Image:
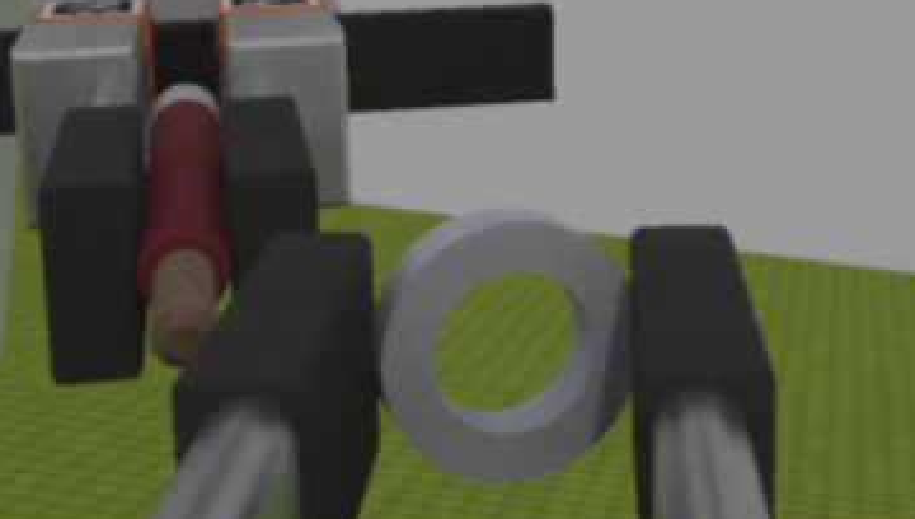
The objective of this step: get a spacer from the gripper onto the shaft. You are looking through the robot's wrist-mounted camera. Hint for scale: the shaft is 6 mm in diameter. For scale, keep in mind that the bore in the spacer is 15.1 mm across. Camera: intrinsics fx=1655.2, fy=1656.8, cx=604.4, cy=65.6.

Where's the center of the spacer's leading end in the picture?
(497, 334)
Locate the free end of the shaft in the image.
(183, 342)
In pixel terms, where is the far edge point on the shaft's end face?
(188, 359)
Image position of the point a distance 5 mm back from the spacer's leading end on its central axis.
(512, 350)
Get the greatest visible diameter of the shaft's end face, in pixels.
39
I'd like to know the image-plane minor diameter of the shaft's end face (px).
35
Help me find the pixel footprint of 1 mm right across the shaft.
11.4
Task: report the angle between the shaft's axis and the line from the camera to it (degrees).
20
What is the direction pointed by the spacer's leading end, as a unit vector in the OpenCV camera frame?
[-0.33, -0.14, 0.93]
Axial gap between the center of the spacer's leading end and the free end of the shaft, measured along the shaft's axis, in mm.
3.0 mm
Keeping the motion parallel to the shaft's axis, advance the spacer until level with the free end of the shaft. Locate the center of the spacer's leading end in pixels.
(491, 323)
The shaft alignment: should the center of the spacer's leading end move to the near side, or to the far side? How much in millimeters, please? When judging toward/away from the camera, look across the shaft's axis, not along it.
6.3 mm to the near side
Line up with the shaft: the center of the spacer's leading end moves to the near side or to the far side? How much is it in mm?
6.3 mm to the near side
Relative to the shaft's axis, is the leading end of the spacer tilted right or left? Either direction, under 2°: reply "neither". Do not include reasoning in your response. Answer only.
left
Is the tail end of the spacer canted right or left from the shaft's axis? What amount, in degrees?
6° right
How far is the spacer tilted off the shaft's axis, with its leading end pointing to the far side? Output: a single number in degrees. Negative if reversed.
1
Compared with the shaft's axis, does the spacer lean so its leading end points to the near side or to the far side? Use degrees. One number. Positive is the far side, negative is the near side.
1
